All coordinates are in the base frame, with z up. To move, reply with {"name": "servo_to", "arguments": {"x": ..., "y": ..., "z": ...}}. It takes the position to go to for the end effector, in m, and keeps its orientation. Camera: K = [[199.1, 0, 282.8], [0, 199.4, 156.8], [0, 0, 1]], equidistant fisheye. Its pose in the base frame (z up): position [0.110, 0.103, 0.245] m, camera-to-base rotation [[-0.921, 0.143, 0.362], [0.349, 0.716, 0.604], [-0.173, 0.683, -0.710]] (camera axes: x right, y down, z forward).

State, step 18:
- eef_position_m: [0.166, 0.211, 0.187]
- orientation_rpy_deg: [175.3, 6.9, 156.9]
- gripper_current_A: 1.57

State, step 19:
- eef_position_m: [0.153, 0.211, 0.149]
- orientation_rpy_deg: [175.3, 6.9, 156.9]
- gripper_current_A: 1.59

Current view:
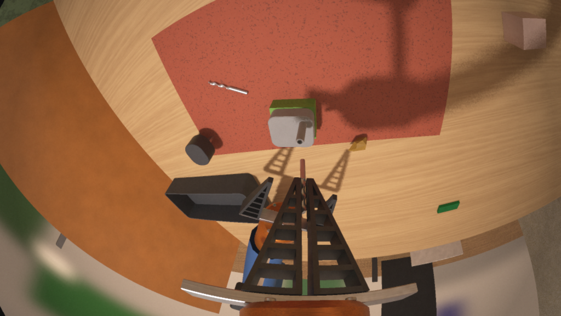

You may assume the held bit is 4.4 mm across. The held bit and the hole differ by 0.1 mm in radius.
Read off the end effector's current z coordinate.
0.149 m
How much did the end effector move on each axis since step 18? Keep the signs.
[-0.013, 0.000, -0.038]
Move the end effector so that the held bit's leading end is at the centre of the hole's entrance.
{"name": "servo_to", "arguments": {"x": 0.157, "y": 0.207, "z": 0.128}}
